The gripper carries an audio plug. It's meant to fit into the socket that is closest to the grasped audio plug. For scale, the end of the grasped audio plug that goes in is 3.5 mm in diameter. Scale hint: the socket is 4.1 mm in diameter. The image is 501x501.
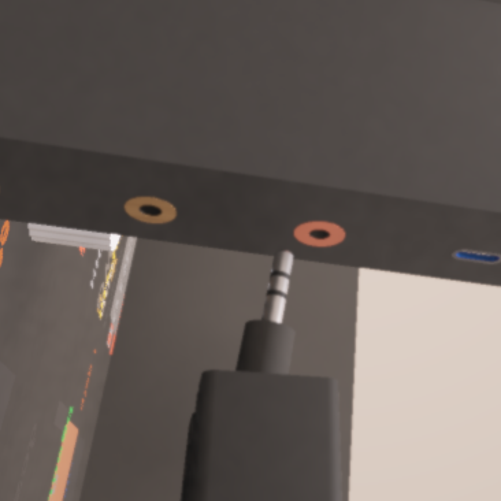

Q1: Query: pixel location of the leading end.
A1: [284, 252]
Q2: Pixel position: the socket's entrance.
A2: [319, 234]
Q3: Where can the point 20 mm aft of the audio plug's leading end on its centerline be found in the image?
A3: [263, 365]
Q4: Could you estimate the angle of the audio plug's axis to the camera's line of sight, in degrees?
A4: 66°
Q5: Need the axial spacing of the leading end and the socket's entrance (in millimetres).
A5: 5 mm
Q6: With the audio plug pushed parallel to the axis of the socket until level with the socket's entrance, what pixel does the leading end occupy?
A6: [286, 229]
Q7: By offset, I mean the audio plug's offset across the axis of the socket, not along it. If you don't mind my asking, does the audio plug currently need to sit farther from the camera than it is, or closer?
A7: farther
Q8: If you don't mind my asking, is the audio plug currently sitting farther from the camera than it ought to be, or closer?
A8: closer
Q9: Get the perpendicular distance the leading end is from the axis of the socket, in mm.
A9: 6 mm
